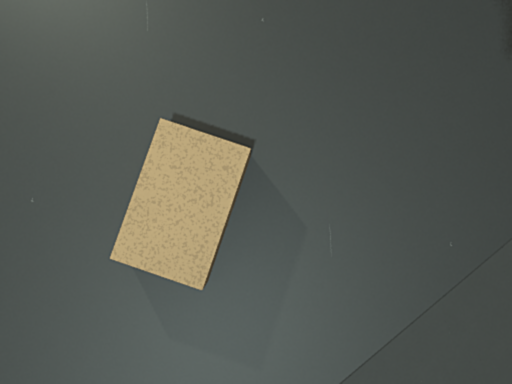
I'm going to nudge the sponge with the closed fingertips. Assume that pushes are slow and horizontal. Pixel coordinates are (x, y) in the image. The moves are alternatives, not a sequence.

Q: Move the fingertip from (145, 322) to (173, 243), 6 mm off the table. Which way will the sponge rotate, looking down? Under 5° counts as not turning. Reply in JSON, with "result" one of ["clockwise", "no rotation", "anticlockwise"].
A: {"result": "no rotation"}

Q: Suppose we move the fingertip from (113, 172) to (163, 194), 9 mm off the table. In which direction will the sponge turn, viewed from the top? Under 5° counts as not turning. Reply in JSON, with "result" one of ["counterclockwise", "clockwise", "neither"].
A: {"result": "neither"}

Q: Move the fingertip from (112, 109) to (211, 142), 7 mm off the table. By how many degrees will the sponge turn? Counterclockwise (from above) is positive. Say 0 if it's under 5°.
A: -28

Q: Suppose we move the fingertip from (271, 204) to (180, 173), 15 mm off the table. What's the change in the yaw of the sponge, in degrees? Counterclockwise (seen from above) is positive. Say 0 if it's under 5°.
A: 34

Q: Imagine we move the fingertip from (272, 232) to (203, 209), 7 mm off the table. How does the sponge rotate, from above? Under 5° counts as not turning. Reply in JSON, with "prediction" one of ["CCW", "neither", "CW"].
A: {"prediction": "neither"}

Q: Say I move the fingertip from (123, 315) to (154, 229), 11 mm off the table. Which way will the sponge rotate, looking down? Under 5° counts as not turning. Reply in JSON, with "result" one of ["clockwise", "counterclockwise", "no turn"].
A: {"result": "clockwise"}

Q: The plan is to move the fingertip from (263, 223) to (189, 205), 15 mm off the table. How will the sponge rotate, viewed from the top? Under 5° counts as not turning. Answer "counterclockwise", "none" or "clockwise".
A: none

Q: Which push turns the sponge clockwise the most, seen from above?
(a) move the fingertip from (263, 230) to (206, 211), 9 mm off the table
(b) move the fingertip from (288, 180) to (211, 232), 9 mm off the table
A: (b)

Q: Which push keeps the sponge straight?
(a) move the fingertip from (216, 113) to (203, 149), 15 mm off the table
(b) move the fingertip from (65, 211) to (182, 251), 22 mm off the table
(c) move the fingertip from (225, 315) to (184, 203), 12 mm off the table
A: (a)
